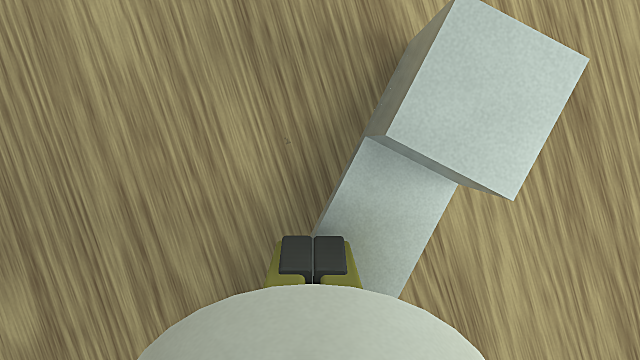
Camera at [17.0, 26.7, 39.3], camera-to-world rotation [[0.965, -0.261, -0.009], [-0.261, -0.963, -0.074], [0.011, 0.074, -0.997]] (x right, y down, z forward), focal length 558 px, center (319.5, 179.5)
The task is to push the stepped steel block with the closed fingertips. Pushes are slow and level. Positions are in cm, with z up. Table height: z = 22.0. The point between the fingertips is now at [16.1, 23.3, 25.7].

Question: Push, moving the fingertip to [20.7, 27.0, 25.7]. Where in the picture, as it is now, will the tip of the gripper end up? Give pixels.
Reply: [457, 88]

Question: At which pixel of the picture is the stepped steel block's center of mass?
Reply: [413, 166]

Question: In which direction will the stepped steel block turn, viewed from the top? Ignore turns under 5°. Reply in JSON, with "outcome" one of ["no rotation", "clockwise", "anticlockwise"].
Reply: {"outcome": "clockwise"}

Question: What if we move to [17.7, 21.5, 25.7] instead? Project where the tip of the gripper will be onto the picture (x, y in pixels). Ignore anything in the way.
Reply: [392, 333]
